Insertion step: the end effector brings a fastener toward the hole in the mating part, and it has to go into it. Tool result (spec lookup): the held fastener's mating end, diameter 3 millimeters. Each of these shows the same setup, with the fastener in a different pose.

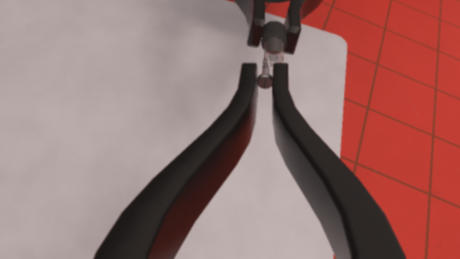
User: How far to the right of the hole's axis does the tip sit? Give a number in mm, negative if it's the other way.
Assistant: -3
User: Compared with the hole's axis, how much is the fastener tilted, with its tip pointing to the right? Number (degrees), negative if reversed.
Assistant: +1
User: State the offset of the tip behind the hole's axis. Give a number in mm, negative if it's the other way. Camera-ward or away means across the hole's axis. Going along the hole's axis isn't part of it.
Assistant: -4
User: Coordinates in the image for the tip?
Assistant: [266, 60]
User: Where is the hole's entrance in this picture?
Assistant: [273, 58]
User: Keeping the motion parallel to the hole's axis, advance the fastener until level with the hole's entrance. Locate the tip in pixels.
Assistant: [267, 49]

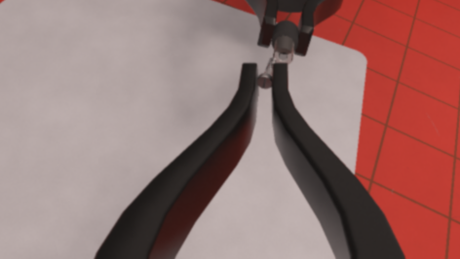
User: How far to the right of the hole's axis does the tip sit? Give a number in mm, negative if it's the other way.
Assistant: -4
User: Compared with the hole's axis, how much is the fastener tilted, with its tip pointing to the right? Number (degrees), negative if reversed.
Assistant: +6
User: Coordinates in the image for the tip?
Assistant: [273, 60]
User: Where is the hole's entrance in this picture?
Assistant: [282, 57]
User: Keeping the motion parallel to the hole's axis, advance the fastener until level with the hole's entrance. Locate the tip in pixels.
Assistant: [273, 56]

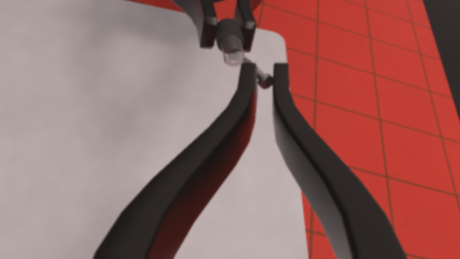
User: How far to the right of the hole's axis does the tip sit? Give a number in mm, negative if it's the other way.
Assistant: +4
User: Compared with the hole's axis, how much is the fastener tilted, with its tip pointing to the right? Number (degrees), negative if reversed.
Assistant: -19
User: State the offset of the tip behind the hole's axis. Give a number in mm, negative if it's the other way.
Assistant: +1
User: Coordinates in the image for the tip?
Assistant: [245, 59]
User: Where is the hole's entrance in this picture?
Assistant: [234, 57]
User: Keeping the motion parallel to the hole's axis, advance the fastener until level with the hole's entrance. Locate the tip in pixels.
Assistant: [245, 57]

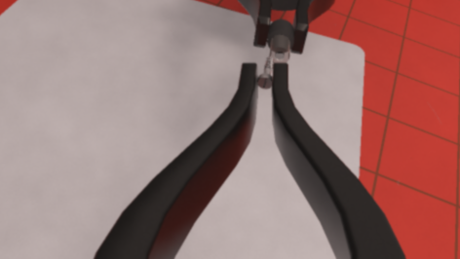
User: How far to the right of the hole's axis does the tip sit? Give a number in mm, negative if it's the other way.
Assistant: -4
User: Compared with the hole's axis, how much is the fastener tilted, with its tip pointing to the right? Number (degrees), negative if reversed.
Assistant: +3
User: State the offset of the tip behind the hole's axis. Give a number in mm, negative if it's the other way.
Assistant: 0
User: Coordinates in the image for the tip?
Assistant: [269, 59]
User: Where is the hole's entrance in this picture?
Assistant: [279, 56]
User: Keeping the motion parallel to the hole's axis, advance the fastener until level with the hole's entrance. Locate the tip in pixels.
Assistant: [270, 56]

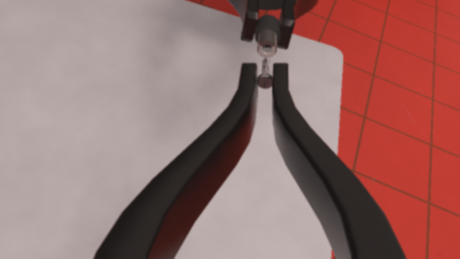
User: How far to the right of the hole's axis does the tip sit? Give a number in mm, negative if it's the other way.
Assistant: 0
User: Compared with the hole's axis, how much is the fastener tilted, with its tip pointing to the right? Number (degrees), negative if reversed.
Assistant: 0
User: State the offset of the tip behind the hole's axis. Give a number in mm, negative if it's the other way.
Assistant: 0
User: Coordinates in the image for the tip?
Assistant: [266, 61]
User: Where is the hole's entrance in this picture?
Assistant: [266, 49]
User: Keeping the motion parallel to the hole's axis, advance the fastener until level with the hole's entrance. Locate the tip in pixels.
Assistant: [266, 49]

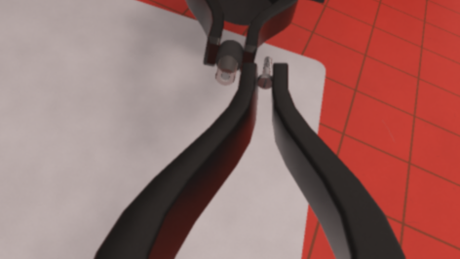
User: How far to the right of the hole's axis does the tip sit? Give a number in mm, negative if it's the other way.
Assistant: +16
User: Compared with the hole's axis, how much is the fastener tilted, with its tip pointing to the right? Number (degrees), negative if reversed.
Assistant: +2
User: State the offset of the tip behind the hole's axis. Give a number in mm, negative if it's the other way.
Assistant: -12
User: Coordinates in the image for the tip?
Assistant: [268, 59]
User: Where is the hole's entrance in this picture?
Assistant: [225, 77]
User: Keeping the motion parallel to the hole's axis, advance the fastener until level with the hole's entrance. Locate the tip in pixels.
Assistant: [268, 56]

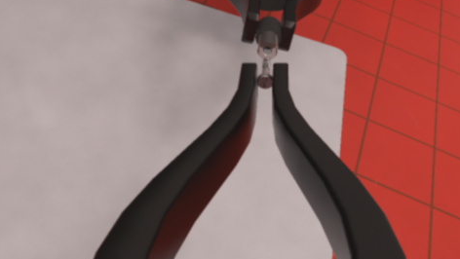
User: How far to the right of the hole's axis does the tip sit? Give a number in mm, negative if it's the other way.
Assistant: 0
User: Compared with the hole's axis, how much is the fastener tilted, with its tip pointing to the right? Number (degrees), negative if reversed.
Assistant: 0
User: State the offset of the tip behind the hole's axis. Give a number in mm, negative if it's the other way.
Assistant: 0
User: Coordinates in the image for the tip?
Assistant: [266, 60]
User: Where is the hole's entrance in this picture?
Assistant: [267, 51]
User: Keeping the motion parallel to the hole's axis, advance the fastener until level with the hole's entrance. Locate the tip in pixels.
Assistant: [267, 51]

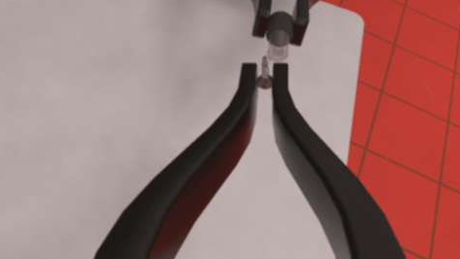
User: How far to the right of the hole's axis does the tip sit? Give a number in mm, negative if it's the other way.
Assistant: -4
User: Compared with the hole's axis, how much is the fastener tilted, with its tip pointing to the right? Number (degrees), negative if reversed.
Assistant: -3
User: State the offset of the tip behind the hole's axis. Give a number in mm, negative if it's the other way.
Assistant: +1
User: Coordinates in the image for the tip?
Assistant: [265, 58]
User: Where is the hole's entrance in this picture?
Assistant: [277, 54]
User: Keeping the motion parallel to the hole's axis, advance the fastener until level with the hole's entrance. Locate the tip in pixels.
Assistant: [266, 53]
